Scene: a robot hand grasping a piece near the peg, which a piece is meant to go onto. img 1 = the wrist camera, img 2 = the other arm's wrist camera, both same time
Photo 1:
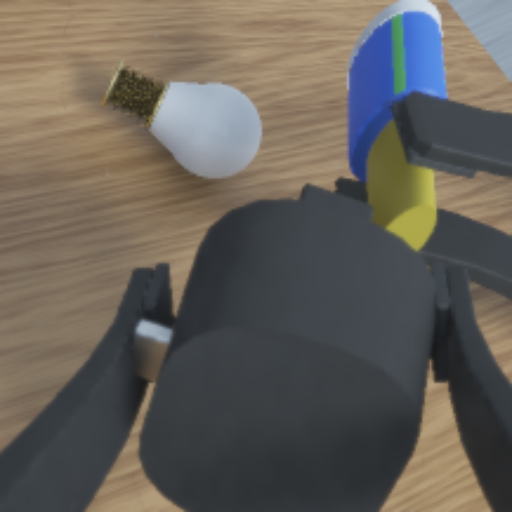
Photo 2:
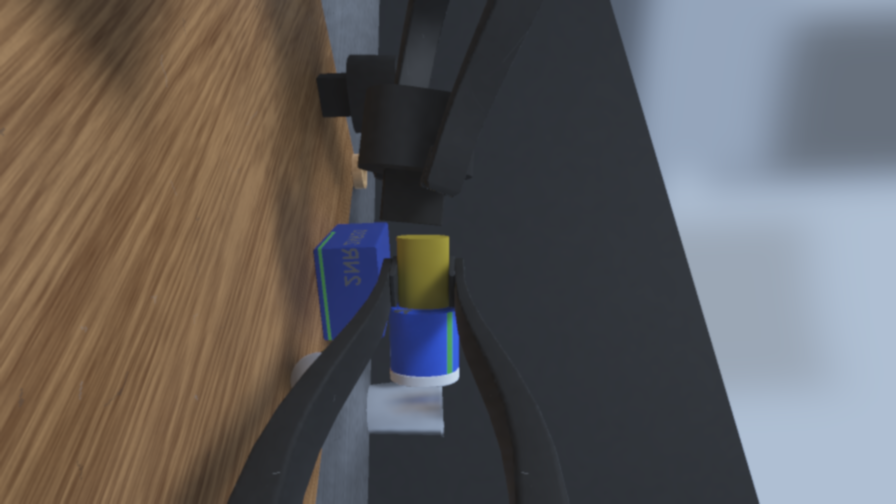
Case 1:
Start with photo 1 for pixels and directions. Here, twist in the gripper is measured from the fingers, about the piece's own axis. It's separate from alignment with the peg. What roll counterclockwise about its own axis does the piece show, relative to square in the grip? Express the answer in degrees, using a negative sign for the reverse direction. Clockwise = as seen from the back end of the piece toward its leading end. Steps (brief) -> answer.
Across its leading end, its midline runs from (284, 233) to (352, 256)
Square in the fingers, that would run from (283, 243) to (354, 247)
So it's rolled about 20° clockwise
So: -20
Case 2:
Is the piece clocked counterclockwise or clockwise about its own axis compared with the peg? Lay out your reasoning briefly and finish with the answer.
Across its leading end, its midline runs from (284, 233) to (352, 256)
Matched to the peg, that would run from (287, 229) to (349, 261)
So it's rolled about 10° counterclockwise
So: counterclockwise
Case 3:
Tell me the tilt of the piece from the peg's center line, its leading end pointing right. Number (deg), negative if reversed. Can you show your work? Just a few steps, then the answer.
Leading end at (318, 245)
30 mm back along its center line: (291, 367)
If it were straight, that would be at (314, 390)
The difference has a component of 21.5 px left
At about 6.8 px/mm, that's 21.5 / 6.8 = 3.2 mm
Its back end leans asin(3.2 / 30) = 6° that way, so its leading end points right
So: +6
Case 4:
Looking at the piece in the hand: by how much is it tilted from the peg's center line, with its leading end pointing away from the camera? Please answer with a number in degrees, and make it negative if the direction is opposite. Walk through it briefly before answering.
Leading end at (318, 245)
30 mm back along its center line: (291, 367)
If it were straight, that would be at (314, 390)
The difference has a component of 20.3 px closer to the camera
At about 4.1 px/mm, that's 20.3 / 4.1 = 5.0 mm
Its back end leans asin(5.0 / 30) = 10° that way, so its leading end points farther from the camera
So: +10
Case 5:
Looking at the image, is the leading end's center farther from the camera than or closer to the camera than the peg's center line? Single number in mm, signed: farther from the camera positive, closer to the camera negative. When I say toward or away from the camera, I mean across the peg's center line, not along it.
-1.7
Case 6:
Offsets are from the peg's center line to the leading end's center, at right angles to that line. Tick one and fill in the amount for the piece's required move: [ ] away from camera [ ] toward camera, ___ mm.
Away from camera, 1.7 mm
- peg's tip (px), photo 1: (401, 239)
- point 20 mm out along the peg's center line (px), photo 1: (405, 330)
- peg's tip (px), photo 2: (422, 236)
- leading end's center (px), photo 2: (410, 222)
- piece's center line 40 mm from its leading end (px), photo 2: (419, 115)
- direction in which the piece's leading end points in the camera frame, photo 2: [-0.09, 0.99, 0.06]
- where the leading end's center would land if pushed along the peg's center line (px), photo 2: (410, 230)
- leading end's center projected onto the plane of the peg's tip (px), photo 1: (318, 233)
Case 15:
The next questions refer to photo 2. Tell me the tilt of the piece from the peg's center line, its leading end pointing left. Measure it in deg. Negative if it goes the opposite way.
+6
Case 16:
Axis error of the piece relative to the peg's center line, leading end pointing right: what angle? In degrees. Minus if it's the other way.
-6
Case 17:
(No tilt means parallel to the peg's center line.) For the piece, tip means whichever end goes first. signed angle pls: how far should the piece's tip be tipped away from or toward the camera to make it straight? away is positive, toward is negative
+10°
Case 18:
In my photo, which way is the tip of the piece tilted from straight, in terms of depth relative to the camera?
Toward the camera
